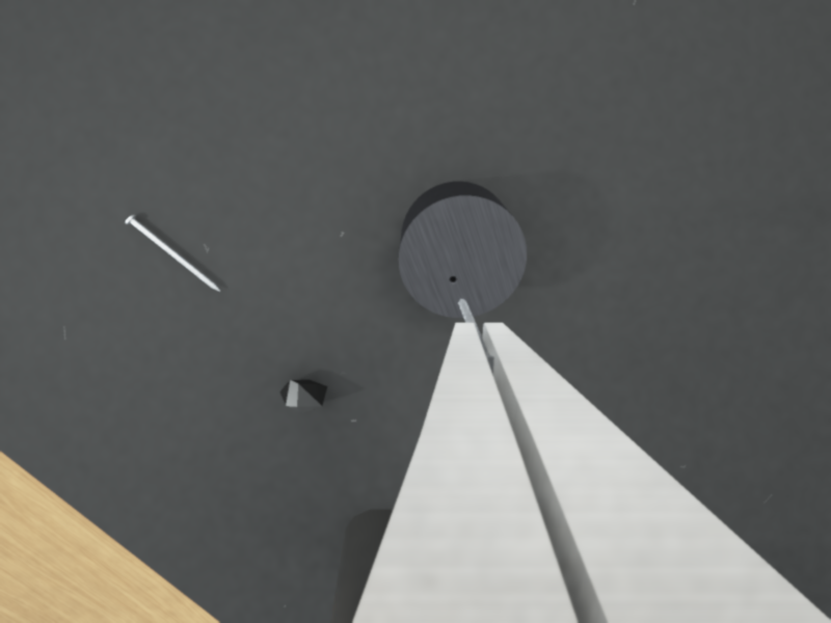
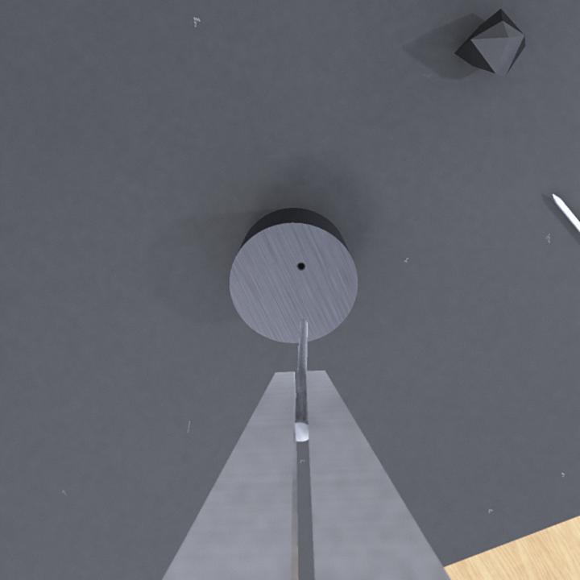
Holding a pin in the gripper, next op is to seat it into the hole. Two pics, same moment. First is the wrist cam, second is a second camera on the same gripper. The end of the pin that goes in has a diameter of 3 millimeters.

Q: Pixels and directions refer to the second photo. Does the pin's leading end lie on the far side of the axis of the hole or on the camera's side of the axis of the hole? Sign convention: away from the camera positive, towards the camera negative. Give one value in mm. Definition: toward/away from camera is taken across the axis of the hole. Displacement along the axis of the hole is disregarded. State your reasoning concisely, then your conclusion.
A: The second photo: tip at (304,317), hole at (301,266)
The first photo: tip at (460,299), hole at (453,279)
Let g be the gap along the axis, d the offset away from the second photo's camera, and s the offset to the right in the second photo
s ≈ 0.2 mm
In the second photo it looks 19.7 mm out along the axis: 0.31 g + 0.95 d = 19.7
In the first photo it looks 8.2 mm out along the axis: 0.38 g - 0.9 d - 0.21 s = 8.2
Solving: g = 39.9 mm, d = 7.7 mm
So: 7.7
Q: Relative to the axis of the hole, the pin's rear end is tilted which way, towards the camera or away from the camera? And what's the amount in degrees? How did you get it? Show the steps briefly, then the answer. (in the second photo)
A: Tip at (304,317)
50 mm back along its center line: (300,409)
If it were straight, that would be at (307,396)
The difference has a component of 13.2 px away from the camera
At about 3.05 px/mm, that's 13.2 / 3.05 = 4.3 mm
Its rear end leans asin(4.3 / 50) = 5° that way, so its tip points towards the camera
So: 5 deg away
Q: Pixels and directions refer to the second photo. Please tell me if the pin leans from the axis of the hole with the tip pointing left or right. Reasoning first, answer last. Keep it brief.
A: Tip at (304,317)
50 mm back along its center line: (300,409)
If it were straight, that would be at (307,396)
The difference has a component of 7.9 px left
At about 3.67 px/mm, that's 7.9 / 3.67 = 2.2 mm
Its rear end leans asin(2.2 / 50) = 3° that way, so its tip points right
So: Right
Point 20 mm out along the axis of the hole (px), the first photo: (456,296)
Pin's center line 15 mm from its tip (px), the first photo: (466,312)
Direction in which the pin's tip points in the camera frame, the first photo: [-0.04, -0.37, 0.93]
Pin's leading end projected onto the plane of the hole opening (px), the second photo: (302,281)
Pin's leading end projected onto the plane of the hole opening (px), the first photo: (453,265)
